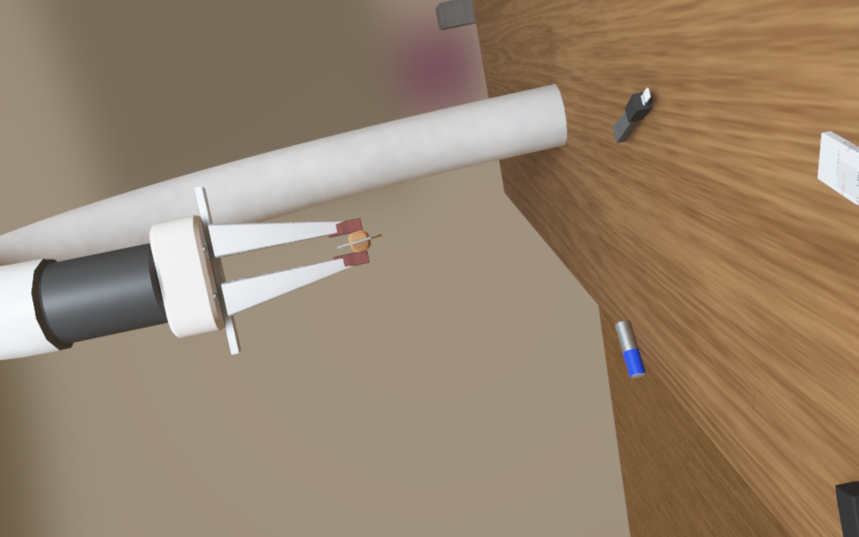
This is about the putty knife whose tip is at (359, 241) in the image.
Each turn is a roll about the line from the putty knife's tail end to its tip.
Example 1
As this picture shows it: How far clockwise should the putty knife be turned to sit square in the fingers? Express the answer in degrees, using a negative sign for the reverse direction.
5
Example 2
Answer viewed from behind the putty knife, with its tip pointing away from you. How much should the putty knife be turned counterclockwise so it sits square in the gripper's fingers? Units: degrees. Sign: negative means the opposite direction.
5
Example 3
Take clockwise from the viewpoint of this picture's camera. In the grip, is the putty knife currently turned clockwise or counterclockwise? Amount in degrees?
Counterclockwise, 5 degrees
